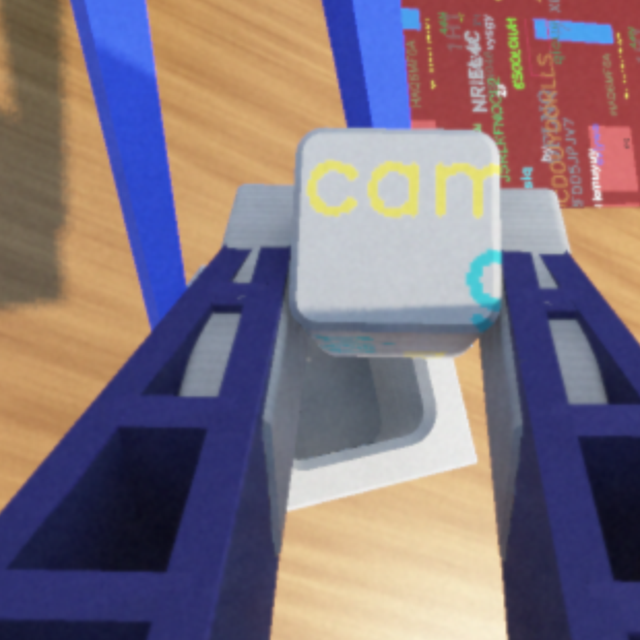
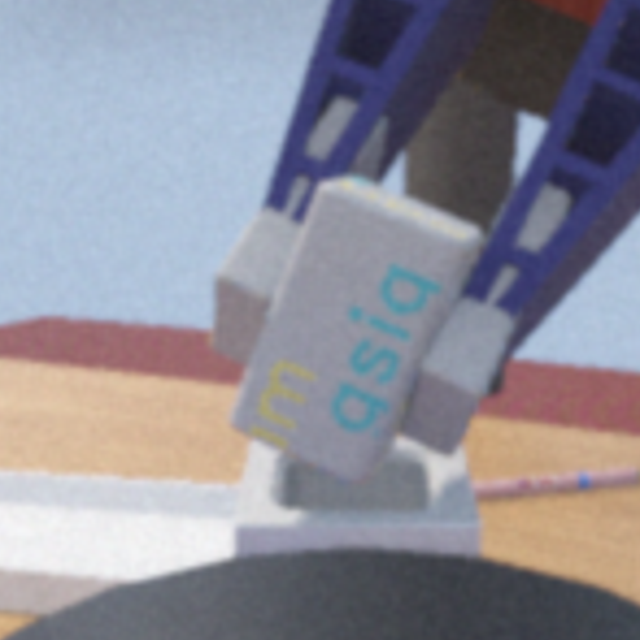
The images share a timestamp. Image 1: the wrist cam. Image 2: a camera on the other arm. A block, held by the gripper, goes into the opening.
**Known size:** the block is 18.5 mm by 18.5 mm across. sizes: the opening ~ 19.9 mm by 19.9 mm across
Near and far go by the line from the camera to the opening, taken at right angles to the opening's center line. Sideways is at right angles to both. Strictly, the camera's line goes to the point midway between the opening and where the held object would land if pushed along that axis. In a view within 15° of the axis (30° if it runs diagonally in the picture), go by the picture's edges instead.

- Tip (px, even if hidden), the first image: (395, 280)
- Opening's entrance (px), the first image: (343, 366)
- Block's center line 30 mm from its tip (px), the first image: (396, 229)
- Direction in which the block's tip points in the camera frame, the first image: [0.00, 0.23, 0.97]
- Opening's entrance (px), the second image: (357, 477)
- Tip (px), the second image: (310, 439)
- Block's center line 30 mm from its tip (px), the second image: (403, 216)
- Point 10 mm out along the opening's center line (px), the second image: (357, 406)
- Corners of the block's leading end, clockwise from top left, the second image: (227, 427), (268, 396), (386, 450), (358, 488)
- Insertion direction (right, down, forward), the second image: [0.00, 0.94, 0.35]
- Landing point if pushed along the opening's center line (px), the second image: (311, 501)
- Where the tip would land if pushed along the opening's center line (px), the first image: (371, 295)
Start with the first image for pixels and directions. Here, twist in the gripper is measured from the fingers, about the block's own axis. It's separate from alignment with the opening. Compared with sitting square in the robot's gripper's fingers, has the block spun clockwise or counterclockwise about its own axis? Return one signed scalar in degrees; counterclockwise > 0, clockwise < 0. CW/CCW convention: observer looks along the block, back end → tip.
0
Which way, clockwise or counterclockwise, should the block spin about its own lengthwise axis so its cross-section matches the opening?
Counterclockwise
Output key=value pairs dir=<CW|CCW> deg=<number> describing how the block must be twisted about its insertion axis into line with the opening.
dir=CCW deg=14
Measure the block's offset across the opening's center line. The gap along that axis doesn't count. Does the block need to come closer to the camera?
Yes.
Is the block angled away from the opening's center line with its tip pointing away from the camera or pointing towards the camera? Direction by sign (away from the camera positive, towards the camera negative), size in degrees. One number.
21
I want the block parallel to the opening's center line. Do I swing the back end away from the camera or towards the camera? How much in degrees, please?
Away, 21 degrees
